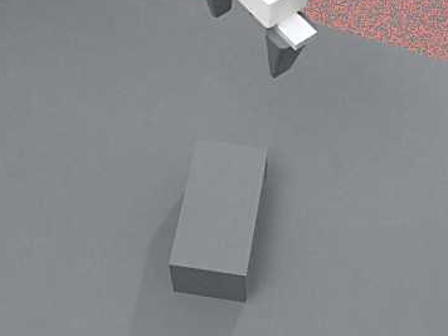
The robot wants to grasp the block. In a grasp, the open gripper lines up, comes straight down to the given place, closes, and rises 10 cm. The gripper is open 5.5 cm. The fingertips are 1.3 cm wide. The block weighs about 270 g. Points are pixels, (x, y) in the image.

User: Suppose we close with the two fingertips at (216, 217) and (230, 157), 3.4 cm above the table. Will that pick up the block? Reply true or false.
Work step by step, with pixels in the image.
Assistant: Way in: a finger hits the block at (236, 147).
Answer: false
